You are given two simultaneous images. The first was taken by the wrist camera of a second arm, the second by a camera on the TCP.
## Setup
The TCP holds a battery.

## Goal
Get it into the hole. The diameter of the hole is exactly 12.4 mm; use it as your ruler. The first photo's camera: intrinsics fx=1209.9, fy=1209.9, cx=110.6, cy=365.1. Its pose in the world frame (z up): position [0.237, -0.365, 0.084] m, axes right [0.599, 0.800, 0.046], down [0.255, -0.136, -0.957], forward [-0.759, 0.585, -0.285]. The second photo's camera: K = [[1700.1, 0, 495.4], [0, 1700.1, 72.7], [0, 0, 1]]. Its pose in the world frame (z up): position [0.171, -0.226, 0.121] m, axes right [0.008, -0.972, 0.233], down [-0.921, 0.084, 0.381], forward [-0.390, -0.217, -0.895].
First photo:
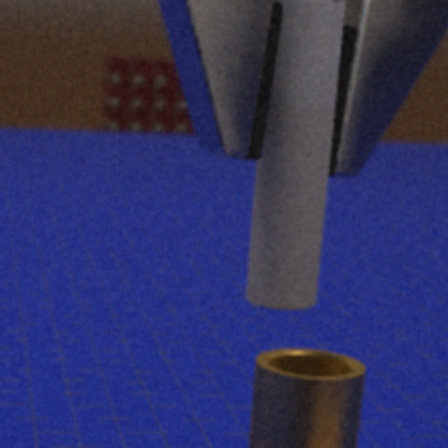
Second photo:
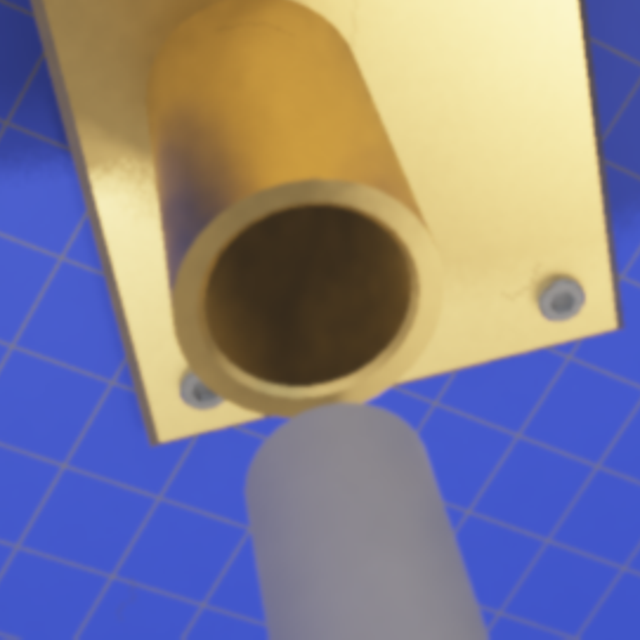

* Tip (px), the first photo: [280, 302]
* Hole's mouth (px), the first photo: [310, 363]
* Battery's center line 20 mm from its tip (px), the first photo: [292, 169]
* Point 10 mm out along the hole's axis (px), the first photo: [316, 297]
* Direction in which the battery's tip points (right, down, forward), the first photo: [-0.05, 0.96, 0.29]
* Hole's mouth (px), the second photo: [310, 302]
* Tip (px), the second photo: [336, 477]
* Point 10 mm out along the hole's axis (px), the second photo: [335, 395]
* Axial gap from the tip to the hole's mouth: 7.7 mm
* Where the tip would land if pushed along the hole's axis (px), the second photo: [317, 402]
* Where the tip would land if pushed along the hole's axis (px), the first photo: [276, 351]

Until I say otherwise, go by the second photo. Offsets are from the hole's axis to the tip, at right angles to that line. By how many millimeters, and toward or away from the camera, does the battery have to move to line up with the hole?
7.0 mm toward the camera.

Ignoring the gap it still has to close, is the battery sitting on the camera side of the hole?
No
